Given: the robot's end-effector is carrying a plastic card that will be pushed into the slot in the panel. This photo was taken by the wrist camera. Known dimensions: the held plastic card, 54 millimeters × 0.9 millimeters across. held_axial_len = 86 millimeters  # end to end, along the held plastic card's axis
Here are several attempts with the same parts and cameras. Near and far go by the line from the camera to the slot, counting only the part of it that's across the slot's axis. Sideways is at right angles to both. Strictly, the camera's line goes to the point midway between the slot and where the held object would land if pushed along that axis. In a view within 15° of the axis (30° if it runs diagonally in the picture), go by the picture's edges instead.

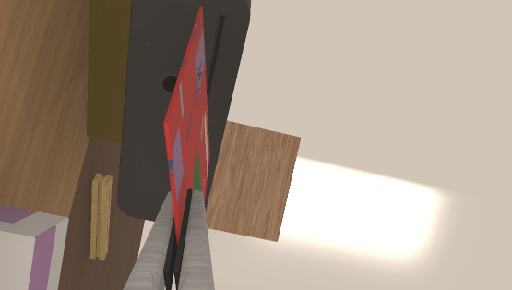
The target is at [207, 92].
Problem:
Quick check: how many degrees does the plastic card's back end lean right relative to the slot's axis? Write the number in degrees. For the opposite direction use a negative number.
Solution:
1
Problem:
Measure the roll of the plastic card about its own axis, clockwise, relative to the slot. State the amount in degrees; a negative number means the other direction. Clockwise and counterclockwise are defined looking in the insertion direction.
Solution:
-13
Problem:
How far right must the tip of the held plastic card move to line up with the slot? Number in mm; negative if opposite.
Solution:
0.9
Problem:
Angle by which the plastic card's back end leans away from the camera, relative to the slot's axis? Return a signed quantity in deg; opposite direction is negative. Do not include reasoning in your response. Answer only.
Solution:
-2
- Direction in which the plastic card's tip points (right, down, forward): [0.00, -0.61, 0.79]
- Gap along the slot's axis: 3.6 mm

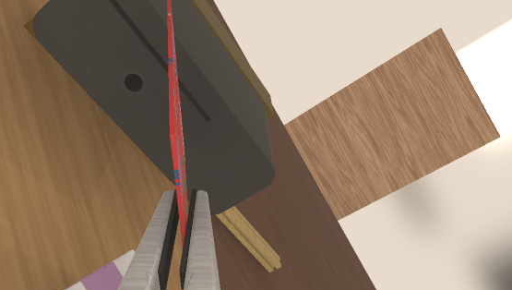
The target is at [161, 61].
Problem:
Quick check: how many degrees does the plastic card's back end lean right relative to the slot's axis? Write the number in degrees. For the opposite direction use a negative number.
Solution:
7
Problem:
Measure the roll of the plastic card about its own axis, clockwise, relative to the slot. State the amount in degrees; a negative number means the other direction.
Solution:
35
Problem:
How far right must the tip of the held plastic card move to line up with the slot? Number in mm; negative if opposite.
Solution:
-6.0
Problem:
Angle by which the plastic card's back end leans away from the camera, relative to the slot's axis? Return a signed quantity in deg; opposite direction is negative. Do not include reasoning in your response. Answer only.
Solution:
1
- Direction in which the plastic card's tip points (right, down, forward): [-0.13, -0.66, 0.74]
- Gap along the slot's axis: 3.7 mm

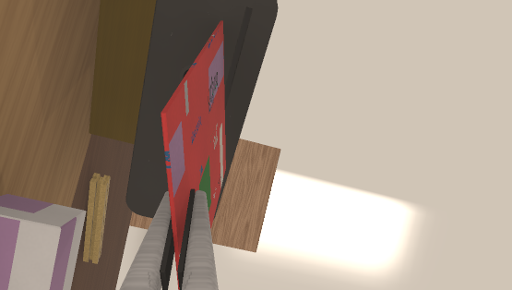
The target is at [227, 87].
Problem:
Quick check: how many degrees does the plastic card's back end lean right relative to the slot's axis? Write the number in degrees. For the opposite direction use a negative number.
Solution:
-5
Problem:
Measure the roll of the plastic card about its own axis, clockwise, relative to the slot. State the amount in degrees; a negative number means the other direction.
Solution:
-16
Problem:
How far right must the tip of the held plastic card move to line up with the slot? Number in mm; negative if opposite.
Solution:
1.3
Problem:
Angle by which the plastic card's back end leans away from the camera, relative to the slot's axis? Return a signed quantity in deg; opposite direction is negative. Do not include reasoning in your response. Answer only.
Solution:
-3
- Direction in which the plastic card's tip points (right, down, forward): [0.08, -0.55, 0.83]
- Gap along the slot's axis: 2.1 mm

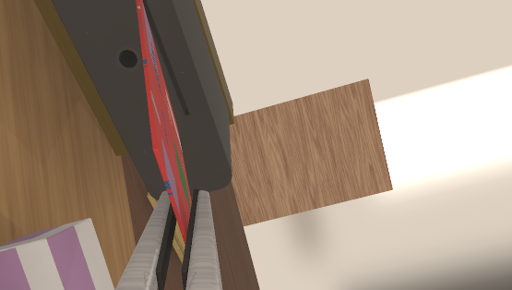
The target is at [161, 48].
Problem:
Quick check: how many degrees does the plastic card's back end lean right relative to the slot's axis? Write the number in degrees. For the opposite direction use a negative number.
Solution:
10
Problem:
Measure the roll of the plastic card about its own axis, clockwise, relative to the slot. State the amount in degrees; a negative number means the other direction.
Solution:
7
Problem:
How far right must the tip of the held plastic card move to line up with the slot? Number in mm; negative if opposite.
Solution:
-0.1
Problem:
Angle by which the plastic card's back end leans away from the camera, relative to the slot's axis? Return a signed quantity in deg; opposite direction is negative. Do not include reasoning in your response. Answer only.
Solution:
3
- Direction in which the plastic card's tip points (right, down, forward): [-0.20, -0.70, 0.69]
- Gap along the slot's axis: 13.7 mm

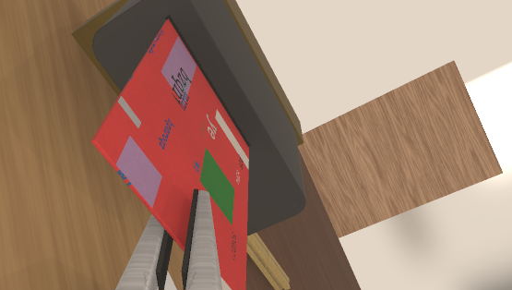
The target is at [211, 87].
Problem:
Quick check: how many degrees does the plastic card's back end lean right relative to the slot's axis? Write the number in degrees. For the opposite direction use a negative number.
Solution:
0
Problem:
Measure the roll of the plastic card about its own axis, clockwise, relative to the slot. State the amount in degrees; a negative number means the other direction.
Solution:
0
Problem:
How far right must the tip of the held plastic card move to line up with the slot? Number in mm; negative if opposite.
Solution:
0.0
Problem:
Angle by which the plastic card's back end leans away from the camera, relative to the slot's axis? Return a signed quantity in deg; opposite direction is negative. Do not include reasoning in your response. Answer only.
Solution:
0
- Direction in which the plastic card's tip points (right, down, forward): [0.02, -0.60, 0.80]
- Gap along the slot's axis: 1.2 mm

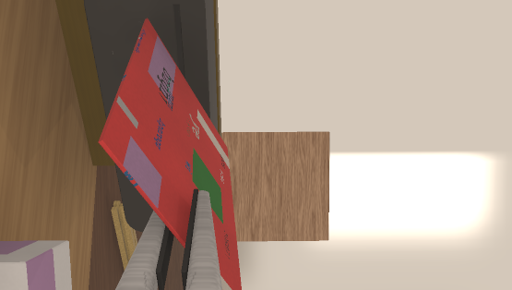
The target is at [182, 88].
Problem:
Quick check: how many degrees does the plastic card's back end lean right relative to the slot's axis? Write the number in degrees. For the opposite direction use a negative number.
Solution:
3
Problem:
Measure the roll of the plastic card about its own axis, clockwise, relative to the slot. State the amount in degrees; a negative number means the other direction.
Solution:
-28
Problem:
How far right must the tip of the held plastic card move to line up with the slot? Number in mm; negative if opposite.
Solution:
-2.6
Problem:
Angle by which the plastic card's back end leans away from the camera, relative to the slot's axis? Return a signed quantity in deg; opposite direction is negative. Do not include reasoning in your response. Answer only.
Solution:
-1
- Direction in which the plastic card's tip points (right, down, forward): [-0.07, -0.60, 0.79]
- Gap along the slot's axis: 0.8 mm

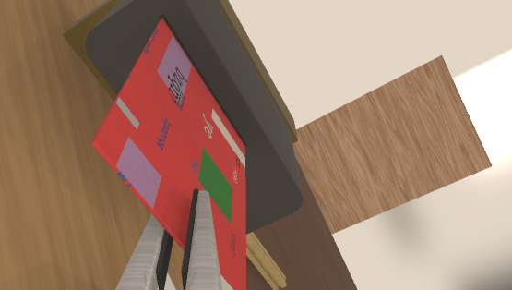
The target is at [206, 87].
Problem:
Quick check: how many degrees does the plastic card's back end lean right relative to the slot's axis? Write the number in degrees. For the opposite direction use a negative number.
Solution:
0
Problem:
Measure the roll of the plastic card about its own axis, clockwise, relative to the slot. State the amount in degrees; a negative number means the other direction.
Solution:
0
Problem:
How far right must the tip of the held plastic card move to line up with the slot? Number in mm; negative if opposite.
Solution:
0.0
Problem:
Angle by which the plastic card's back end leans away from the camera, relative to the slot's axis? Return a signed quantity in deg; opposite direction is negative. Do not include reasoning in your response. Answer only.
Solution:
0
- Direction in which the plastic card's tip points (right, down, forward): [0.00, -0.61, 0.79]
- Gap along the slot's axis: 0.6 mm

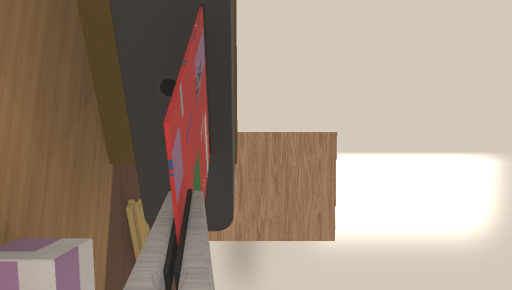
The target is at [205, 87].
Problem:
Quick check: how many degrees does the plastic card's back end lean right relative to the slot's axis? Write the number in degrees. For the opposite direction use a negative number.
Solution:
0
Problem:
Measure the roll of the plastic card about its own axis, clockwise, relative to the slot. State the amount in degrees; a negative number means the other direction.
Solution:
0
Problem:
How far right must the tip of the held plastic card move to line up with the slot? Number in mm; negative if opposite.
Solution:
0.0
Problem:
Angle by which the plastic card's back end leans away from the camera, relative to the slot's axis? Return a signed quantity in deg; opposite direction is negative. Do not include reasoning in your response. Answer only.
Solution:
0
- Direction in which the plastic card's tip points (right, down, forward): [0.00, -0.61, 0.79]
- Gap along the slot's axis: 0.9 mm
